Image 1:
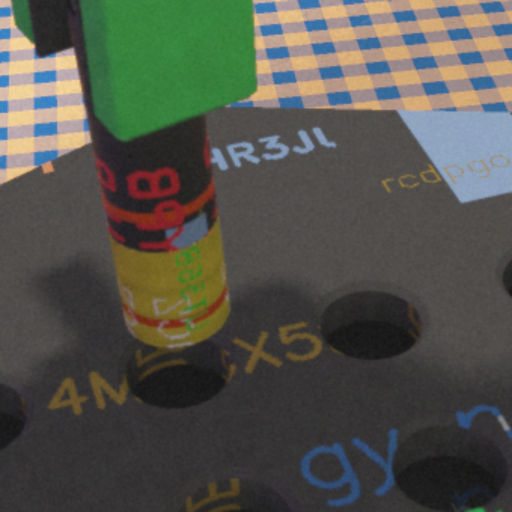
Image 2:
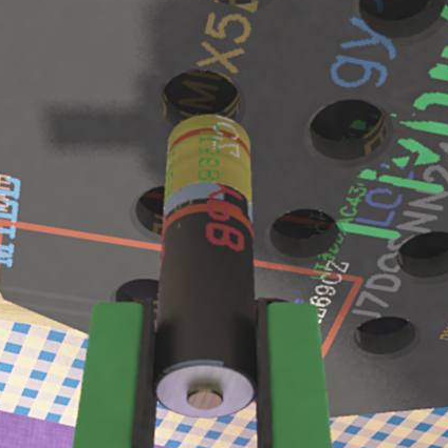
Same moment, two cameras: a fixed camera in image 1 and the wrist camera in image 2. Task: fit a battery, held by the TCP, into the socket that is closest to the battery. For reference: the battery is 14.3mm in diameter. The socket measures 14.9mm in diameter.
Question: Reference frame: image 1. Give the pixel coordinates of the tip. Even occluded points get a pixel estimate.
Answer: (177, 312)
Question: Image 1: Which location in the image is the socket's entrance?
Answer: (177, 364)
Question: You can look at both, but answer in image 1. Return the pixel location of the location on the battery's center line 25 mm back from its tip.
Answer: (154, 165)
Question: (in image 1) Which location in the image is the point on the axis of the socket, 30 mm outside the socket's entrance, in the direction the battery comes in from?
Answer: (159, 194)
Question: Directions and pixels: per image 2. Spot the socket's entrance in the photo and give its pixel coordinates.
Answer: (200, 106)
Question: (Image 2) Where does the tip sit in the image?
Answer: (209, 144)
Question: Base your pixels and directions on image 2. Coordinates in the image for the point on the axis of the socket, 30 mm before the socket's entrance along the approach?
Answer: (196, 218)
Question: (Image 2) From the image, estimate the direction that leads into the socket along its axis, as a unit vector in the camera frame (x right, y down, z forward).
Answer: [0.00, -0.67, 0.74]
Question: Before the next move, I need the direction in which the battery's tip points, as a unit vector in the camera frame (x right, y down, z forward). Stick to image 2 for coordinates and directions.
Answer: [0.00, -0.70, 0.71]
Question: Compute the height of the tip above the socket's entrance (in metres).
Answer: 0.0112 m
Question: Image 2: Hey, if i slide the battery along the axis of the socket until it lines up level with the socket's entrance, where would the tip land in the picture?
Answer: (209, 106)
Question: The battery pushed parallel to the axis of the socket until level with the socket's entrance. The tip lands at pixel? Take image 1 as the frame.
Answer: (183, 372)
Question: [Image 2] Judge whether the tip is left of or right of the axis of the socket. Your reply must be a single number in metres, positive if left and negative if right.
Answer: -0.0018
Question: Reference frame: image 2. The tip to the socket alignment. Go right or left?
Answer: Left
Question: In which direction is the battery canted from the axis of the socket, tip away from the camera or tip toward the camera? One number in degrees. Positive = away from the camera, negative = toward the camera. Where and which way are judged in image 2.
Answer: -3
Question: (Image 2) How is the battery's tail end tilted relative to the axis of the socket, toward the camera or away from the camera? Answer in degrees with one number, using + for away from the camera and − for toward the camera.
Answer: 3
